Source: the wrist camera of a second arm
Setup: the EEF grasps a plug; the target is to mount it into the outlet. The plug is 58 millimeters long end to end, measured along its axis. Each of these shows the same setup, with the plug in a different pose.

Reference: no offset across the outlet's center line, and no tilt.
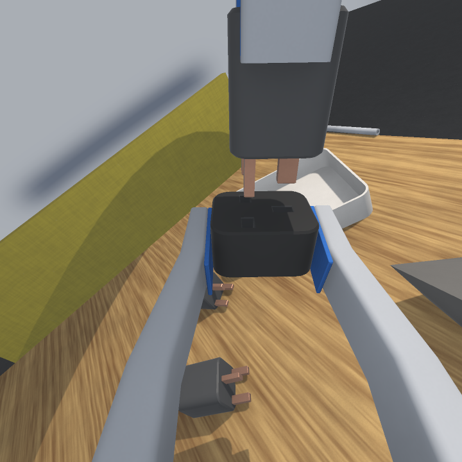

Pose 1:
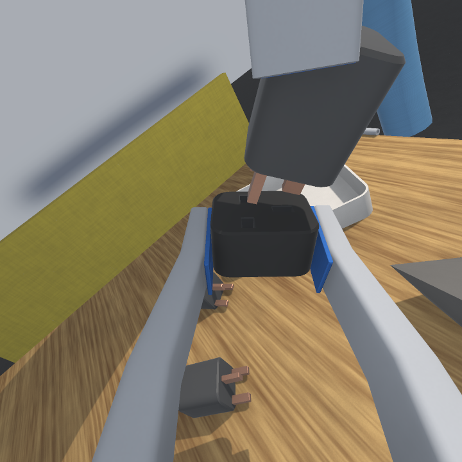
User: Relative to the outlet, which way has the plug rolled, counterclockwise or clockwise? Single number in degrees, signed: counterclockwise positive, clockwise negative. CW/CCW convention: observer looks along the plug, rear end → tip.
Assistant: -5.3

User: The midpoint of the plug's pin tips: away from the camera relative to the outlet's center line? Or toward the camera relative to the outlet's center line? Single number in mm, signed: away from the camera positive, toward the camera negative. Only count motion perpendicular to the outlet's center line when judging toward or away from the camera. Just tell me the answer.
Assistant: -1
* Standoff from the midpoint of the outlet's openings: 12 mm

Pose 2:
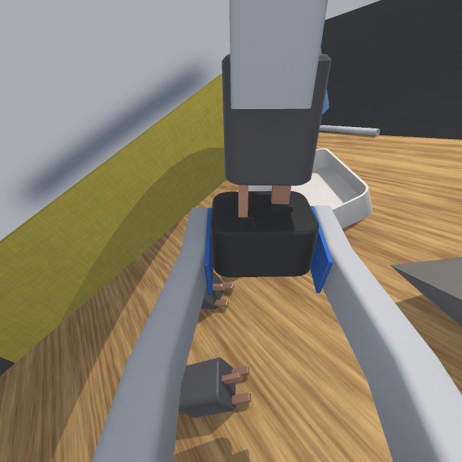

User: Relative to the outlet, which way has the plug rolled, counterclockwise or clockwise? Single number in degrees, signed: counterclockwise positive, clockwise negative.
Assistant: -3.5

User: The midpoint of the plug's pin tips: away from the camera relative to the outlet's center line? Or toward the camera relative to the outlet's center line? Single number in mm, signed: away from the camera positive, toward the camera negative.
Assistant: 2
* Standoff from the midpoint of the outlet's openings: 2 mm
